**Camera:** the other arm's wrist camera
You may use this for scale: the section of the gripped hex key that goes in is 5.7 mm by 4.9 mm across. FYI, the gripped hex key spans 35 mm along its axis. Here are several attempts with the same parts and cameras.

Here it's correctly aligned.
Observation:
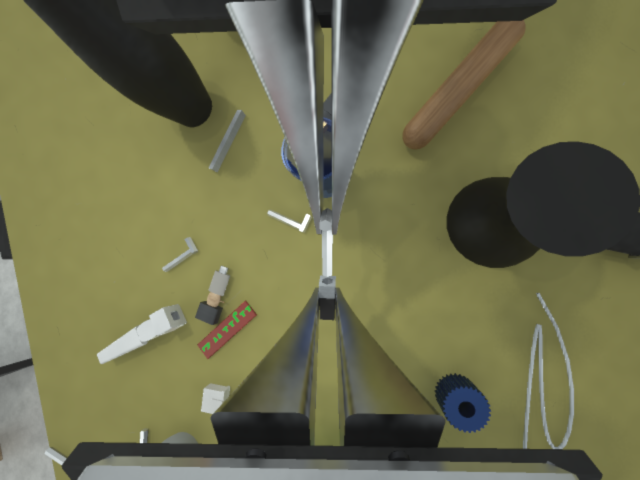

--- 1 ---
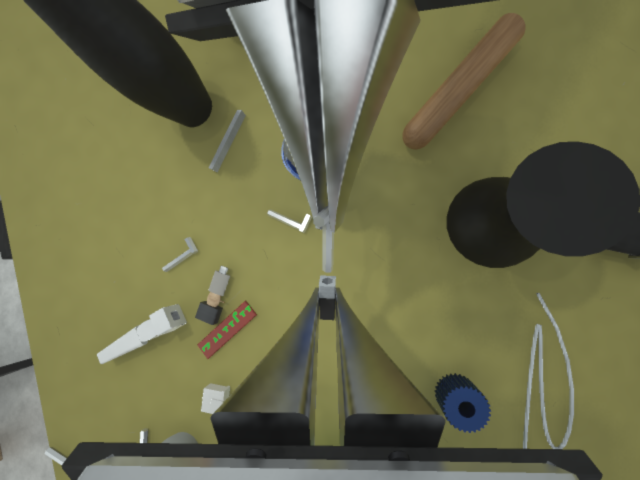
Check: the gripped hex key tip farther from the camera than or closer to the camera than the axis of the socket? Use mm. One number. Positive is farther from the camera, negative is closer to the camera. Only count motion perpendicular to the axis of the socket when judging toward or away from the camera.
1.5

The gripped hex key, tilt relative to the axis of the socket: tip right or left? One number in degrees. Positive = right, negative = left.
-1

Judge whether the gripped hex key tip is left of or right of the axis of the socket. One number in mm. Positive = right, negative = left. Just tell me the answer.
0.2

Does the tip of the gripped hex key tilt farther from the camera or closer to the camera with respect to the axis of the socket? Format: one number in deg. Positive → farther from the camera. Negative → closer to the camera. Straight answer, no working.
1

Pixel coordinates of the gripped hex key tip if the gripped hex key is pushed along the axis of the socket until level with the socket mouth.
(327, 279)

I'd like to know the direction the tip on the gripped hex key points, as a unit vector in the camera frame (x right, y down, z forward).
[-0.01, 0.87, 0.50]

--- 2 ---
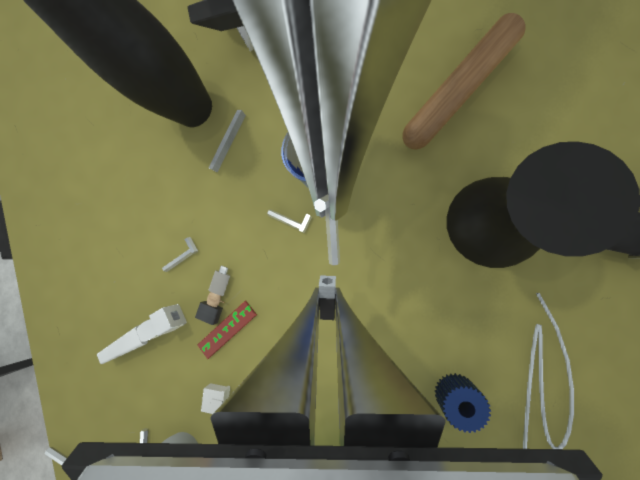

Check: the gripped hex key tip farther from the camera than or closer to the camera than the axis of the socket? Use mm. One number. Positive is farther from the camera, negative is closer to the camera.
-0.9

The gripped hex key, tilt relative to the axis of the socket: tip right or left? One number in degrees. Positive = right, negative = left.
4

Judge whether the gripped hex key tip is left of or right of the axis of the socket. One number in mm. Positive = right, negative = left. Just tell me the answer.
3.7

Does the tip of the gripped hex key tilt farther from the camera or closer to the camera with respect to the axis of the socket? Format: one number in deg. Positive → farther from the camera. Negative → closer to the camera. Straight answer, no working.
-6

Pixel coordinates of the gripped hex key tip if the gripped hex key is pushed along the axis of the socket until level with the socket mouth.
(334, 282)

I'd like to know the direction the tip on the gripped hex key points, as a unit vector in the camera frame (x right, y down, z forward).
[0.08, 0.92, 0.38]
